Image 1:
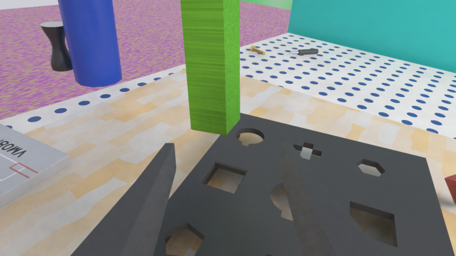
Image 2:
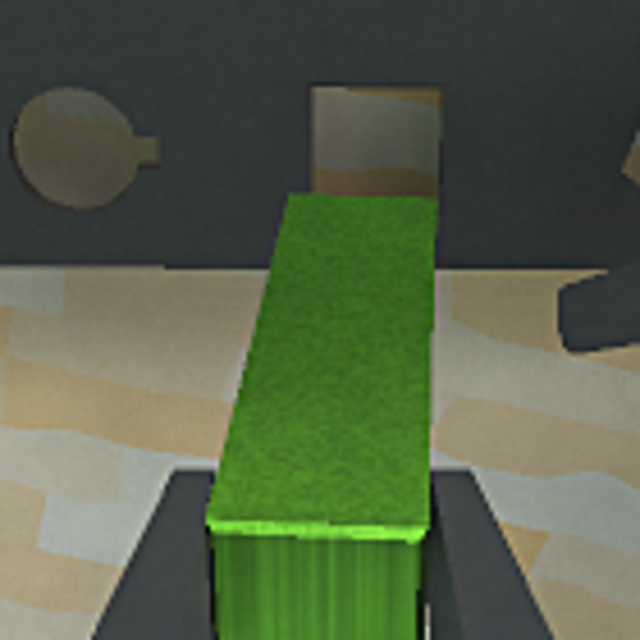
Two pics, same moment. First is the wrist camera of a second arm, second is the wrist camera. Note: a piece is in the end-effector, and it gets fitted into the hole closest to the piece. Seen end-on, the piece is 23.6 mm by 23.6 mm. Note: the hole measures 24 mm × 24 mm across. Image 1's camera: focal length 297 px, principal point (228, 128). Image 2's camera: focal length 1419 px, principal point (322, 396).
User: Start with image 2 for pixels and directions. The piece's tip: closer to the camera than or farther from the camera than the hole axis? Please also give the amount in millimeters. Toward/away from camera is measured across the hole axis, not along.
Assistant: farther, 9 mm
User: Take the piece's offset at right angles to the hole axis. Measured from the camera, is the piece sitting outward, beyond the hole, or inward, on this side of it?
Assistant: Outward
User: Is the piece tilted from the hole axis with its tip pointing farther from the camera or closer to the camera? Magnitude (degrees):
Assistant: closer, 6°
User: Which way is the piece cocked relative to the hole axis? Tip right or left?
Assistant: right
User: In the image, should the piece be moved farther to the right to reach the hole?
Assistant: Yes
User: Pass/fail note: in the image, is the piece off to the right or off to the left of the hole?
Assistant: Off to the left
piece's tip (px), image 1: (216, 125)
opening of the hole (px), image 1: (224, 176)
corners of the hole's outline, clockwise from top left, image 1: (215, 161), (246, 170), (234, 192), (200, 181)
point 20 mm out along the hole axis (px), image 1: (225, 152)
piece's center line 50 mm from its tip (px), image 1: (213, 45)
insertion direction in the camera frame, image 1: [-0.06, 0.85, 0.53]
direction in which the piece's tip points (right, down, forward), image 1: [0.02, 0.90, 0.44]
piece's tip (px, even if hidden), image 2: (362, 260)
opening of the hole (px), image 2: (376, 153)
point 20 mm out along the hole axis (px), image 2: (379, 182)
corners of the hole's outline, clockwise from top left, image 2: (312, 89), (443, 89), (439, 216), (312, 215)
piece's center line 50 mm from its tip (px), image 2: (342, 416)
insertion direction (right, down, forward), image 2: [0.01, -0.40, 0.92]
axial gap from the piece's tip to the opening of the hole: 37 mm
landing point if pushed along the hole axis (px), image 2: (360, 199)
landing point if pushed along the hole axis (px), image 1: (214, 169)
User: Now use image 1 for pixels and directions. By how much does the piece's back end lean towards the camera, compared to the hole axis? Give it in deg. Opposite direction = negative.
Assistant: -6
